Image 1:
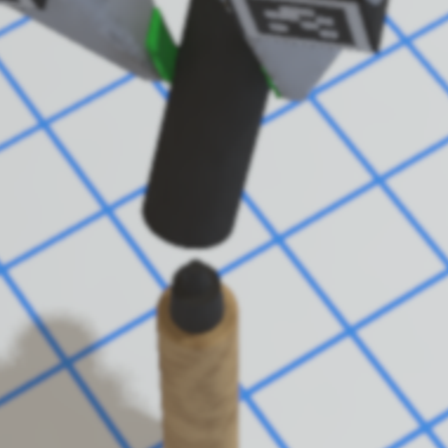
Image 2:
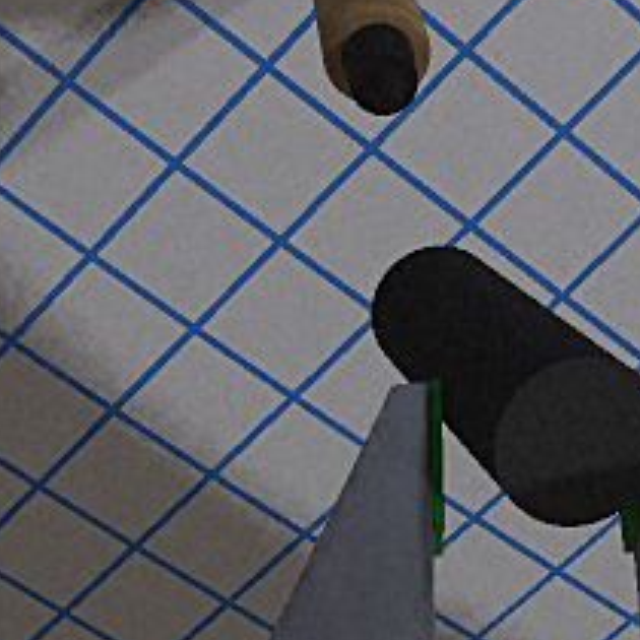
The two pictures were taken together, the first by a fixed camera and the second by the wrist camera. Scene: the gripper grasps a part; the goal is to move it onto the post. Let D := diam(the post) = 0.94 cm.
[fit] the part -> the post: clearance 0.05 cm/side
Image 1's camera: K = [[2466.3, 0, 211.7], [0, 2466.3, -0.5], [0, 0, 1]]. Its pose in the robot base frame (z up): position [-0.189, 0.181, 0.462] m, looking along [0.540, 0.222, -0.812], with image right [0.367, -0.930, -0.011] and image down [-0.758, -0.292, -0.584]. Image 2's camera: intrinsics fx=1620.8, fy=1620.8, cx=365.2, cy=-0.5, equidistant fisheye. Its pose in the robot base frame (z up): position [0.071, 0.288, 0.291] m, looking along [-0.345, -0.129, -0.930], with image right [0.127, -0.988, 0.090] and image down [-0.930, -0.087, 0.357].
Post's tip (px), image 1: (195, 265)
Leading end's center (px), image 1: (187, 217)
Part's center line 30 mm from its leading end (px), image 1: (225, 65)
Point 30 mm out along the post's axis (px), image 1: (192, 167)
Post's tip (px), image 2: (389, 104)
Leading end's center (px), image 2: (436, 310)
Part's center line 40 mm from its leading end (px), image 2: (556, 420)
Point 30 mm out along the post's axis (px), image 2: (419, 225)
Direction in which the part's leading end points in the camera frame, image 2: [-0.21, -0.05, 0.98]
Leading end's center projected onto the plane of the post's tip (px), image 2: (403, 175)
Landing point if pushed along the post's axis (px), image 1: (191, 319)
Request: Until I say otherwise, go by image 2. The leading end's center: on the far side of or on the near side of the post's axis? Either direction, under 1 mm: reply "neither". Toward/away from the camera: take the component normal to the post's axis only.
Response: Far side
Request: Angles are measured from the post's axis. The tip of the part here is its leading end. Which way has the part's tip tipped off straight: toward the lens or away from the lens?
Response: Away from the lens, by 16°.
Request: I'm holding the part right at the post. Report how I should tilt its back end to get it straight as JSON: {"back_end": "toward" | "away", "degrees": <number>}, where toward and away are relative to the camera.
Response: {"back_end": "away", "degrees": 16}
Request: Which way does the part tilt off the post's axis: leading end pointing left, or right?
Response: Left
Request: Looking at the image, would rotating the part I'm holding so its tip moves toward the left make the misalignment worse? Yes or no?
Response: Yes
